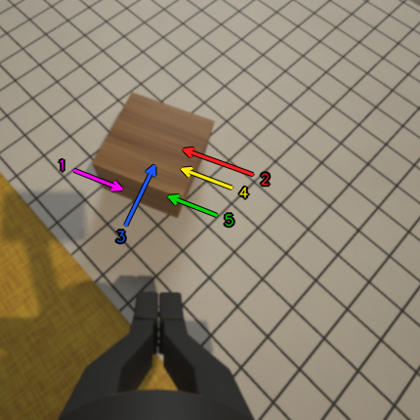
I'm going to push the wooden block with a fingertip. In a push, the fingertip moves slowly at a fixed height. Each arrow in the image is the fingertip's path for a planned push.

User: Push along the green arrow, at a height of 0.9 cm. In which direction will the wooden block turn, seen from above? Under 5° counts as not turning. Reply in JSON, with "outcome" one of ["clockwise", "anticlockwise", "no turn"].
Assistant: {"outcome": "clockwise"}
